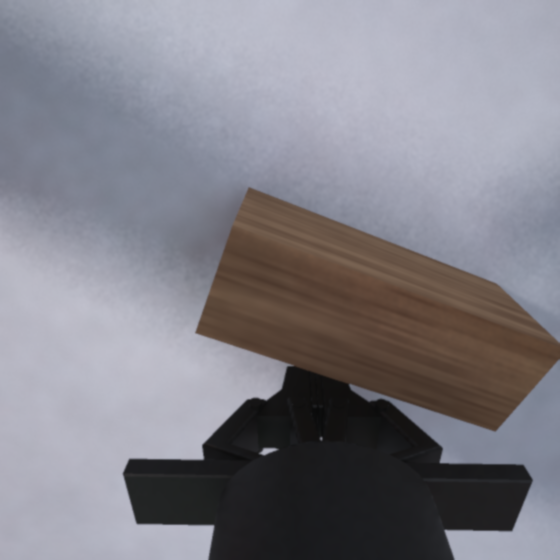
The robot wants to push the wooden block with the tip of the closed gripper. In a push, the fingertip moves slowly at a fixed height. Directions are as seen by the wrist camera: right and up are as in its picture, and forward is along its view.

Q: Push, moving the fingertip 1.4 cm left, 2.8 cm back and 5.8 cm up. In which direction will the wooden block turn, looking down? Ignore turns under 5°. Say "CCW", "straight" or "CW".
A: CW

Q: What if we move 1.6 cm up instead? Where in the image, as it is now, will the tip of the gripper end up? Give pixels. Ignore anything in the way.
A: (313, 342)
